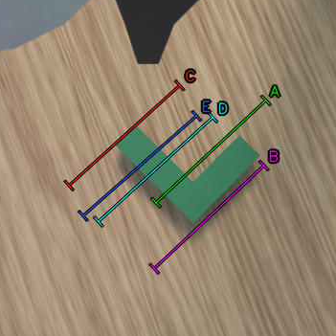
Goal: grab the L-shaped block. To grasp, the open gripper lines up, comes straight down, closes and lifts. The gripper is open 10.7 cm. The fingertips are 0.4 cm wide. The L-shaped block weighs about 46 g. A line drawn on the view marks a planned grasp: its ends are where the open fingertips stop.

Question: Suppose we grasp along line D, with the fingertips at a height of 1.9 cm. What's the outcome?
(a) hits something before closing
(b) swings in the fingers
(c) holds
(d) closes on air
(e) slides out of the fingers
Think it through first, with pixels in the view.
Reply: Open fingertips: [98, 221] and [212, 117]
Way in: clear.
The fingers overlap it by 0.3 cm from their tips.
Width at the pads: 1.9 cm
Once gripped, the pads press on it head-on.
Weight: about 46 g
Center of mass: [187, 172], 2.1 cm horizontally from the middle of where it's gripped
The pads can hold that.
Answer: c
